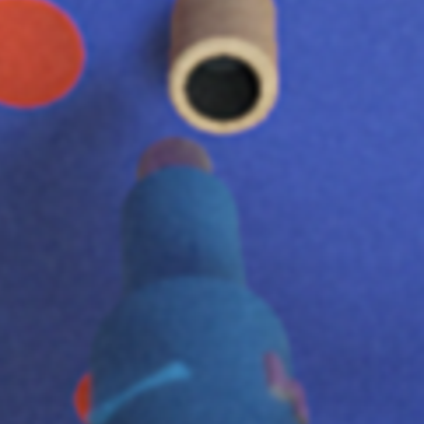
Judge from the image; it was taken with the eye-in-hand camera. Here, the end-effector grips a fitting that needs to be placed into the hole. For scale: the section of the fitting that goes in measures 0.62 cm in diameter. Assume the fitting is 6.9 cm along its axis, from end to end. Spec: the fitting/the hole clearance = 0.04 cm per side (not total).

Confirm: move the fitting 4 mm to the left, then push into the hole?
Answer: Not yet. That move goes the wrong way. Swing the fitting's back end 3.5 degrees to the left and 6.0 degrees further from the camera, pivoting on its tip. Move the fitting 4 mm to the right. Then slide it straight in.
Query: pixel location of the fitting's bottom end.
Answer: (174, 164)
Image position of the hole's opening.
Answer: (223, 89)
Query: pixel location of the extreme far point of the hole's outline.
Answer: (221, 123)
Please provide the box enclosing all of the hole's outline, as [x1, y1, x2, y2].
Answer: [182, 53, 263, 123]
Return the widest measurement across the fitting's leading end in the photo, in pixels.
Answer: 61
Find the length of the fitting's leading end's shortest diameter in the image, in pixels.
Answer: 55
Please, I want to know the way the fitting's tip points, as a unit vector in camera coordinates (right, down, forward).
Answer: [-0.04, -0.64, 0.76]
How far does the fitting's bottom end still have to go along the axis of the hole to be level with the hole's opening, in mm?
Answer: 11 mm
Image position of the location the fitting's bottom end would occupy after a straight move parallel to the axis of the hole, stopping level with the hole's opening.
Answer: (177, 89)
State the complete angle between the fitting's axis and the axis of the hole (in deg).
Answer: 6.9
